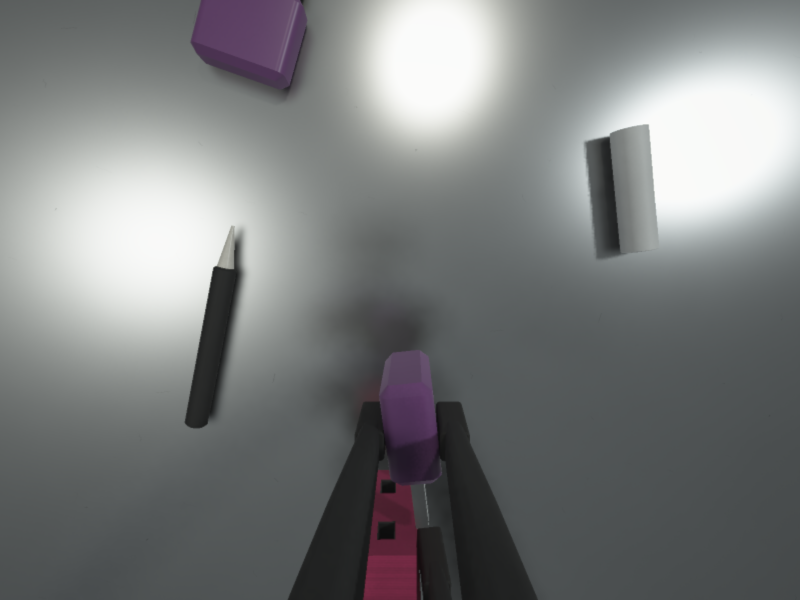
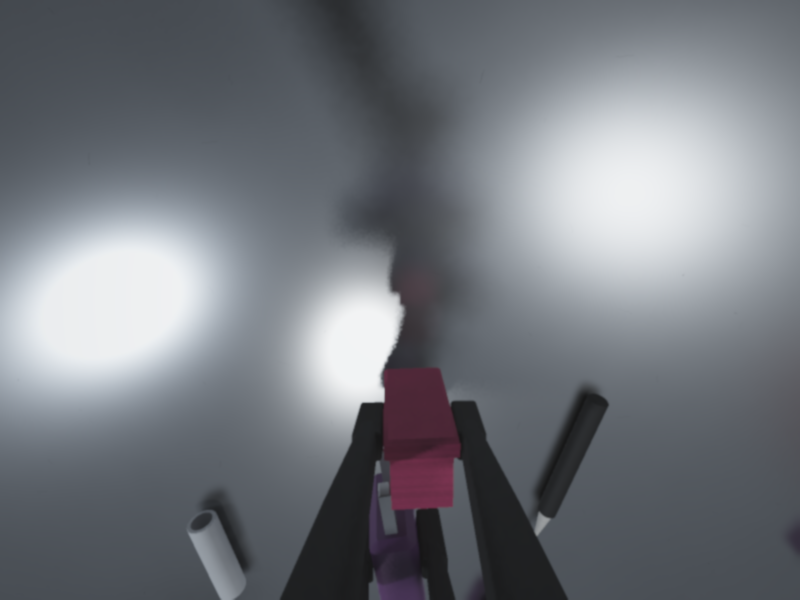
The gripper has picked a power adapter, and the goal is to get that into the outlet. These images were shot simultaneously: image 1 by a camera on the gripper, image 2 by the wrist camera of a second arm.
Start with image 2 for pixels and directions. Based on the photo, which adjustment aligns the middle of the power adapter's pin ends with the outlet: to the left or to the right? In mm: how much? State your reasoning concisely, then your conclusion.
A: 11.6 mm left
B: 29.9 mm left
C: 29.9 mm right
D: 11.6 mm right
Tip at [383, 464], outlet at [417, 460]
Gap along the axis ≈ 1.8 mm
Pushed straight in, it lands at [383, 460]
Its miss has a component of 34.0 px to the left
Scale that way ≈ 2.94 px/mm
Offset = 34.0 / 2.94 = 11.6 mm
Answer: D
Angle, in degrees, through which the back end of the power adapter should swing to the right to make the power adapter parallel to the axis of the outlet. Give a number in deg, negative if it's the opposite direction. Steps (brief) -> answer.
Tip at [383, 464]
30 mm back along its center line: [395, 532]
If it were straight, that would be at [386, 534]
The difference has a component of 9.0 px to the right
At about 2.75 px/mm, that's 9.0 / 2.75 = 3.3 mm
Its back end leans asin(3.3 / 30) = 6° that way, so its tip points to the left
Answer: -6
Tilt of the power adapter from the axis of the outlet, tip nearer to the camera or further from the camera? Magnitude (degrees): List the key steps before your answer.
Tip at [383, 464]
30 mm back along its center line: [395, 532]
If it were straight, that would be at [386, 534]
The difference has a component of 1.3 px further from the camera
At about 2.25 px/mm, that's 1.3 / 2.25 = 0.6 mm
Its back end leans asin(0.6 / 30) = 1° that way, so its tip points nearer to the camera
Answer: nearer, 1°
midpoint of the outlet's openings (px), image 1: [387, 506]
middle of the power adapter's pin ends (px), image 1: [421, 499]
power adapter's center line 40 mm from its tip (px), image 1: [408, 388]
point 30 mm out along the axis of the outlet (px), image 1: [386, 424]
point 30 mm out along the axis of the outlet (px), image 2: [418, 530]
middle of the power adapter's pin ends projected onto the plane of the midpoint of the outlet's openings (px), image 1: [421, 504]
